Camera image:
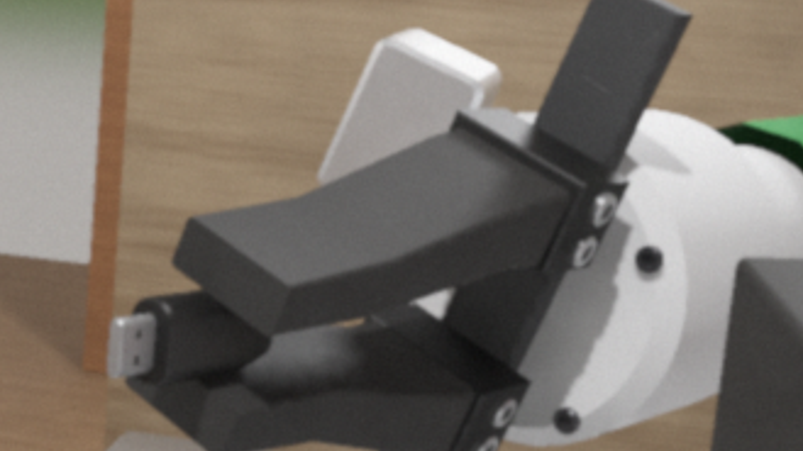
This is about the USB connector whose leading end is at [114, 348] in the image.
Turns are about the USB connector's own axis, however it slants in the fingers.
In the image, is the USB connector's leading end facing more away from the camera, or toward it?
toward

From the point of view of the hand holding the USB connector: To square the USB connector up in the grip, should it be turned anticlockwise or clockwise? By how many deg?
anticlockwise, 20.0 degrees

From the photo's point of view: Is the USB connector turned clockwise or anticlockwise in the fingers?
anticlockwise
